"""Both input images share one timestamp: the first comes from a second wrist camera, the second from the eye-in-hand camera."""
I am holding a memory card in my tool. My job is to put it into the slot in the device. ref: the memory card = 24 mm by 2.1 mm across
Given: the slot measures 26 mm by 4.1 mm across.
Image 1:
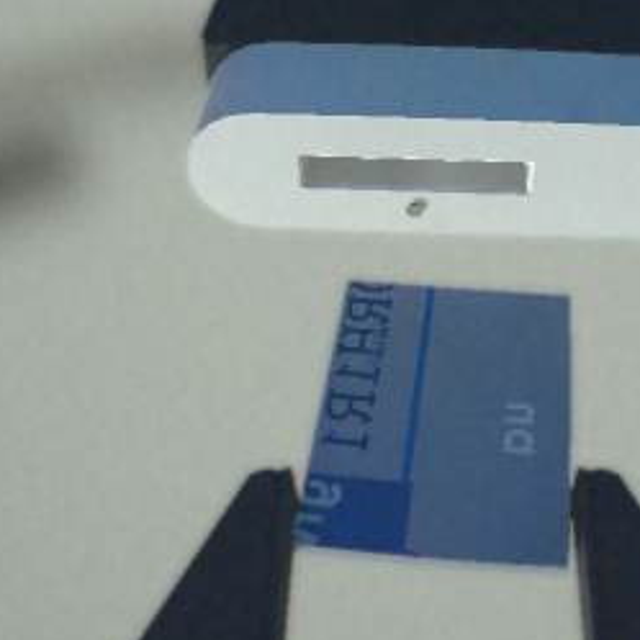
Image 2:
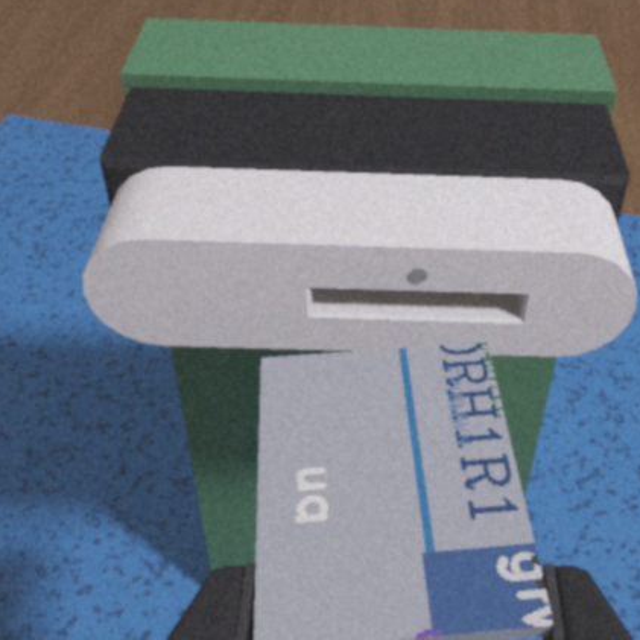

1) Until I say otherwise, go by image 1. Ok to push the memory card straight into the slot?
No. Tilt the memory card's tail end 6° to the right, pivoting on its leading end. Roll it 2° clockwise, as seen from its tail end. Shift the memory card 4.7 mm to the left and 5.2 mm nearer to the camera. Then push it straight in.
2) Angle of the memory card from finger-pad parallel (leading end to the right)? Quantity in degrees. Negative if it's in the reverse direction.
6
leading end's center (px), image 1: (458,292)
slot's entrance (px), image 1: (415,175)
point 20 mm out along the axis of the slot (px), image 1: (412,306)
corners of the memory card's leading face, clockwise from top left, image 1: (348,278), (570,293), (568,306), (349,291)
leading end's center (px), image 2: (375,355)
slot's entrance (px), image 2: (417,305)
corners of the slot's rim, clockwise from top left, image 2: (310,290), (525,296), (520,320), (310,314)
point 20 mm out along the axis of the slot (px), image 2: (419,435)
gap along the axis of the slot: 13.4 mm
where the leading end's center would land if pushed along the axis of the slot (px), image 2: (377,273)
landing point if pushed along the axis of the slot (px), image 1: (456,208)
